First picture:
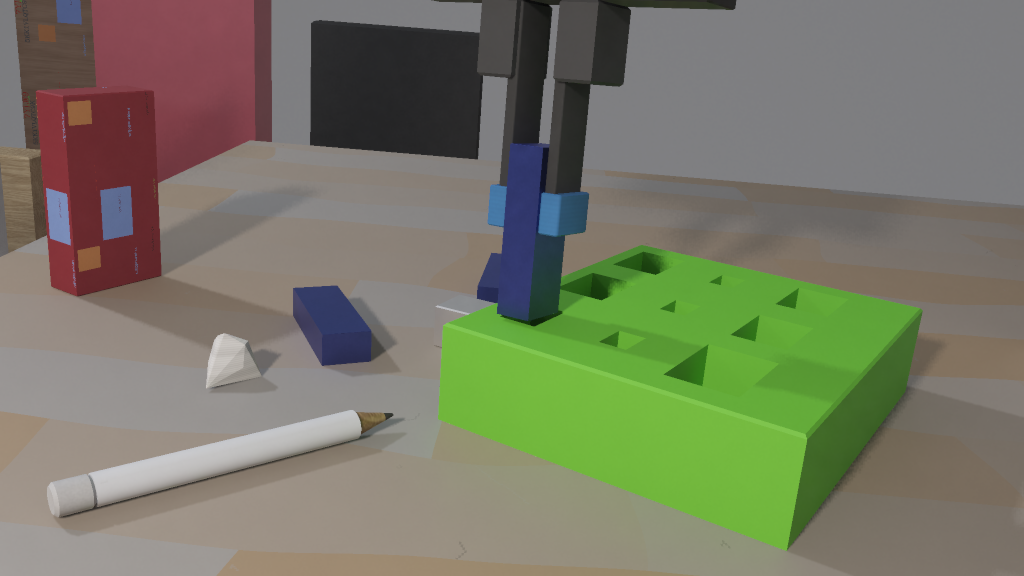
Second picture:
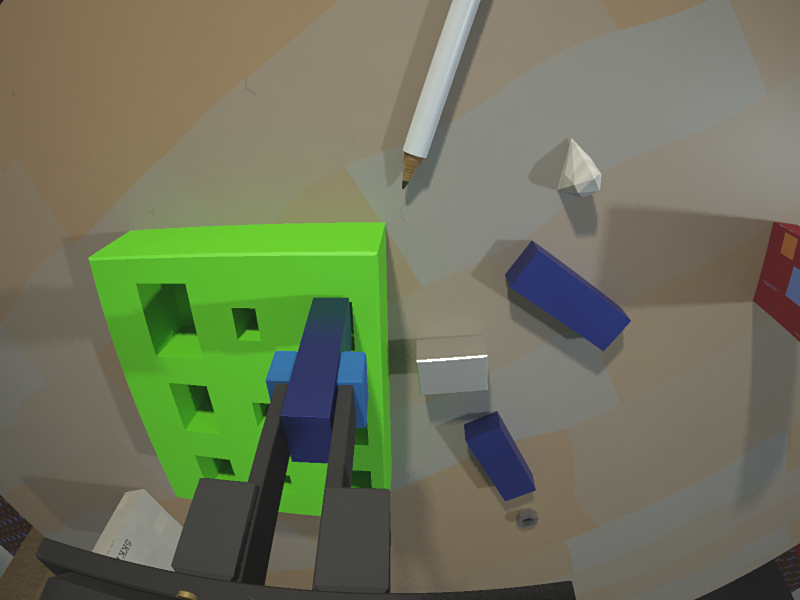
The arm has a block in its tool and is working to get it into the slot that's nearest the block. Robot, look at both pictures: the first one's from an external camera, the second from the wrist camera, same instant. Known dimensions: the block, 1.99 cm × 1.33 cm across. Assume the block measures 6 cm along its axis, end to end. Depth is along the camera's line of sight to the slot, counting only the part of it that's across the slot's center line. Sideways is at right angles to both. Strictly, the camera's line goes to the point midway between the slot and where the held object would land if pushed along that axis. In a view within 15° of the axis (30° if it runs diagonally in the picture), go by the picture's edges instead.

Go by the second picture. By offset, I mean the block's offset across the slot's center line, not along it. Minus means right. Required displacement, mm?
-1.4 mm

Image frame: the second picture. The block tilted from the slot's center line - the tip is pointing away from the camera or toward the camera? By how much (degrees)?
toward, 3.8°

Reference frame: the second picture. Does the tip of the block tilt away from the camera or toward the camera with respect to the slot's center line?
toward

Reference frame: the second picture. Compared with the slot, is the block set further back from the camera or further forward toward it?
Further forward

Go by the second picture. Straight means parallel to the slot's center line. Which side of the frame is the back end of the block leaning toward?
Right

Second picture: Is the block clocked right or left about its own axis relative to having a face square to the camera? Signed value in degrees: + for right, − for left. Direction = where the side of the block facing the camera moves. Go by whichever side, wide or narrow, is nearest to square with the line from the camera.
-14.1
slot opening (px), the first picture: (533, 314)
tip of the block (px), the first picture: (527, 313)
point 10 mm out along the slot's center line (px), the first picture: (535, 288)
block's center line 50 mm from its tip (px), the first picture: (539, 173)
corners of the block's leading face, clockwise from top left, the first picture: (496, 313), (527, 305), (558, 312), (528, 321)
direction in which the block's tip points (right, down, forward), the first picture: [-0.08, 0.98, 0.21]
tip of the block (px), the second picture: (333, 320)
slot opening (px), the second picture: (334, 326)
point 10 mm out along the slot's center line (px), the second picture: (329, 340)
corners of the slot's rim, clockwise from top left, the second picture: (313, 301), (351, 302), (355, 350), (318, 349)
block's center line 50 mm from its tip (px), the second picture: (314, 416)
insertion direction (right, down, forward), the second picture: [0.05, -0.45, 0.89]
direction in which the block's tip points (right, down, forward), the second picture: [0.00, -0.53, 0.85]
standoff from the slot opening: 1.4 mm
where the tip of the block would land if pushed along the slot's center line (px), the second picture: (333, 318)
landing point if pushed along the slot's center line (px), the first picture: (527, 316)

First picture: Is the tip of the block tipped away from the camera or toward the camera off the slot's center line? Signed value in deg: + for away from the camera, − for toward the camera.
-5.9

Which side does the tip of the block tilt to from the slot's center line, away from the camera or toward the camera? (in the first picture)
toward
